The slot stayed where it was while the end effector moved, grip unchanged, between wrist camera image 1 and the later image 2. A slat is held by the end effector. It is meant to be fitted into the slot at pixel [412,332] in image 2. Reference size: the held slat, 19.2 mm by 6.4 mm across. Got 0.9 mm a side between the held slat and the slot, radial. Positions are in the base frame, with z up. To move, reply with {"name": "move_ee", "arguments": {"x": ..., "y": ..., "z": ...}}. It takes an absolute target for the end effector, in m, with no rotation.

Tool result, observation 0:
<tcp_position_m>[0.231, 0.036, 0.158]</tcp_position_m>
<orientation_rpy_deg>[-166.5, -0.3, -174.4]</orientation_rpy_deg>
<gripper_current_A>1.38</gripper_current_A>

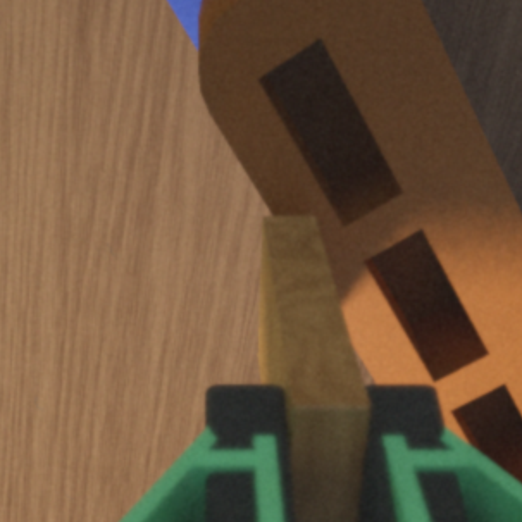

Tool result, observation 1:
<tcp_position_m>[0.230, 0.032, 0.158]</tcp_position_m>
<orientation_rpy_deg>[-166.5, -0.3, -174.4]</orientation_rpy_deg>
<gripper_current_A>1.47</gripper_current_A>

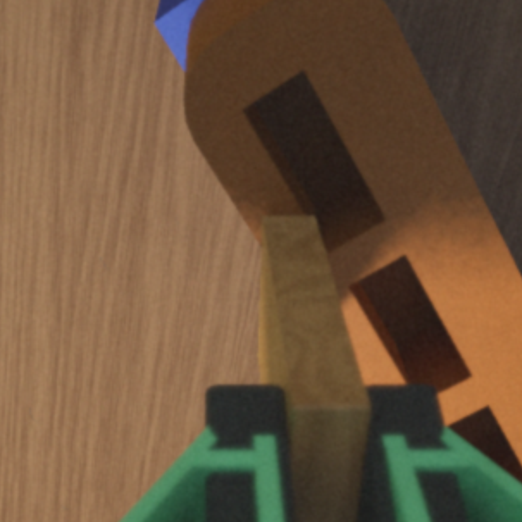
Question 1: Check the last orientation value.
[-166.5, -0.3, -174.4]
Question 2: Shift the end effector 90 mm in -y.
{"name": "move_ee", "arguments": {"x": 0.230, "y": -0.058, "z": 0.158}}
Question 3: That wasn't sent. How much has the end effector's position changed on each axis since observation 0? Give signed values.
[-0.001, -0.004, 0.000]
